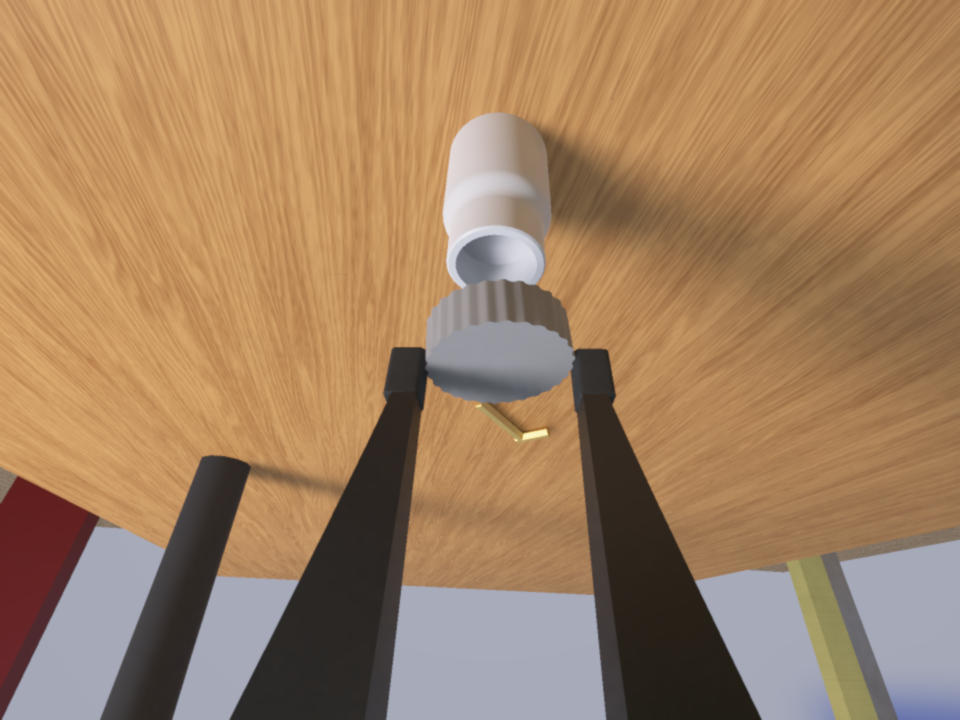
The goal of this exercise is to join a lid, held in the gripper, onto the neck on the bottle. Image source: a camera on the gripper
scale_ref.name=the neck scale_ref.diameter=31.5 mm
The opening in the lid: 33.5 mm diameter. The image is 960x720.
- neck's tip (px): (496, 266)
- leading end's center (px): (497, 329)
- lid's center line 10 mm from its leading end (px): (499, 359)
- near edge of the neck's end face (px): (496, 228)
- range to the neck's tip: 14.5 cm
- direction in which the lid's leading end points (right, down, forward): [-0.05, -0.84, 0.55]
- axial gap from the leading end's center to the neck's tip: 29.4 mm
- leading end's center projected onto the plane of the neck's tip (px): (498, 252)
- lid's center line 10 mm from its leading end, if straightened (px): (496, 359)
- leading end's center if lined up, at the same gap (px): (494, 341)
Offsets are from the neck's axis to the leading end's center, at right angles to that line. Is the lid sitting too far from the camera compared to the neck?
No
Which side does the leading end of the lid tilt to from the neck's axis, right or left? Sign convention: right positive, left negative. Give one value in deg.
-4
